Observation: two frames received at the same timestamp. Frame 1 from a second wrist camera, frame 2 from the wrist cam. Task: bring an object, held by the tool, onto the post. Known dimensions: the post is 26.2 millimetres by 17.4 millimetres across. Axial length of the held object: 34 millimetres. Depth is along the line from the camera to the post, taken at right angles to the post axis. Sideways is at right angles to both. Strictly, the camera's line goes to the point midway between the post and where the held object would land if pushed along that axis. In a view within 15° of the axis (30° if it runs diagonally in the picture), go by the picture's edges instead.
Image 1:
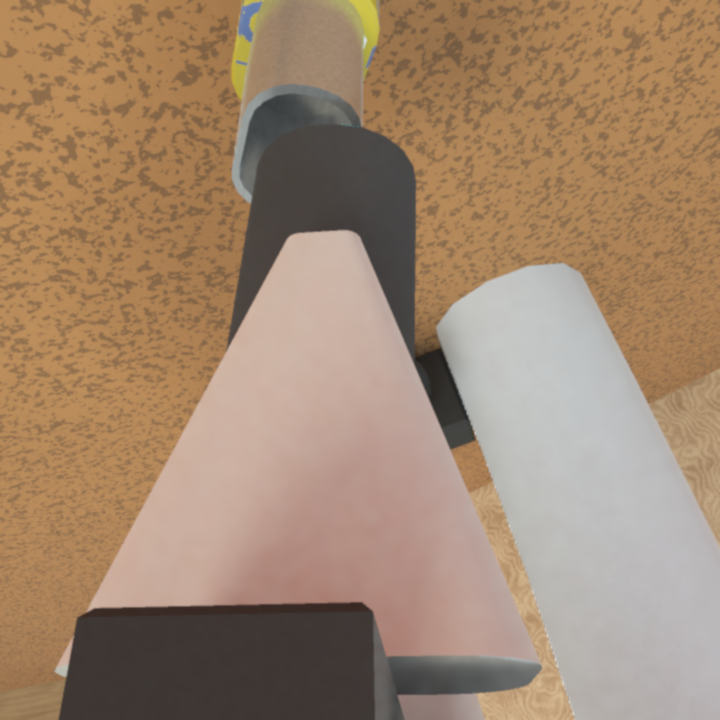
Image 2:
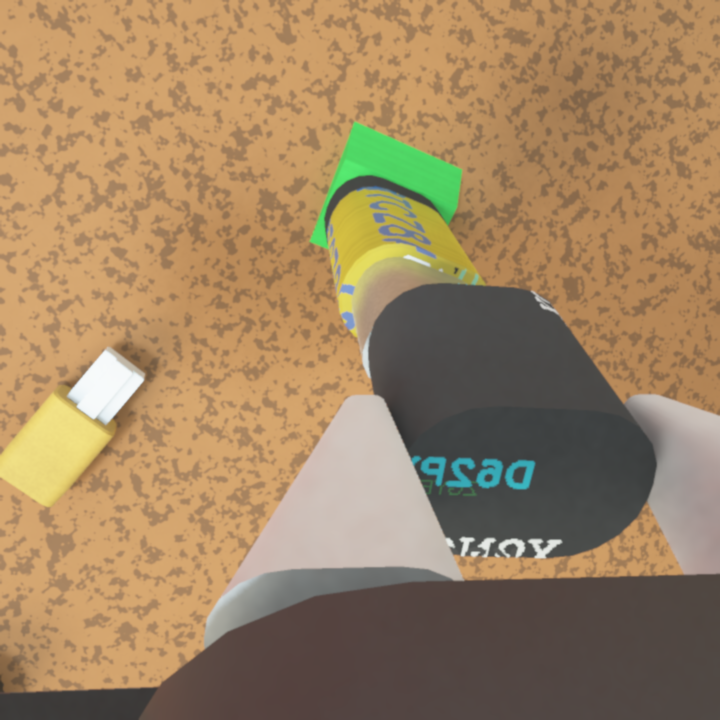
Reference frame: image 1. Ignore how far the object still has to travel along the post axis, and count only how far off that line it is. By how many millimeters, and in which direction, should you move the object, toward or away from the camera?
1.0 mm toward the camera
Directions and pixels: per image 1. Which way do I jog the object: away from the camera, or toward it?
toward
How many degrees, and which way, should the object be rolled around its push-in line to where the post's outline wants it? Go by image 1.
18° clockwise.
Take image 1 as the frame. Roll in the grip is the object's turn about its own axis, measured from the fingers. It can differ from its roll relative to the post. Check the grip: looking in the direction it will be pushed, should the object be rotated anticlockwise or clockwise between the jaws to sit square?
It should be rotated anticlockwise between the jaws.
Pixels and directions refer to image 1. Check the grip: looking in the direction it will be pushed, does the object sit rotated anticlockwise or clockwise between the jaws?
It sits rotated clockwise between the jaws.
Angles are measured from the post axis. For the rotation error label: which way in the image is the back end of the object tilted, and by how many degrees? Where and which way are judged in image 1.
Left, 2°
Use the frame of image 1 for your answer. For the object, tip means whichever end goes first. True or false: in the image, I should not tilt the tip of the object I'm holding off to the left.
False
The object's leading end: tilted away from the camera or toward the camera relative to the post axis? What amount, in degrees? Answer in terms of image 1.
0°
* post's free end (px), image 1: (294, 156)
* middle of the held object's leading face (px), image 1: (338, 207)
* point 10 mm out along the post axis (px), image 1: (290, 206)
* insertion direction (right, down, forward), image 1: [0.02, -0.85, 0.52]
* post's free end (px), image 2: (437, 360)
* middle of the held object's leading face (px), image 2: (465, 348)
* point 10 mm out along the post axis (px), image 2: (449, 389)
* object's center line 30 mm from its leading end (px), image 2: (516, 466)
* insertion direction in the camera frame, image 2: [-0.08, -0.46, 0.88]
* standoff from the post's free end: 8.6 mm
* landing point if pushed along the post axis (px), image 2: (454, 326)
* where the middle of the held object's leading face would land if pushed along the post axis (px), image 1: (339, 165)
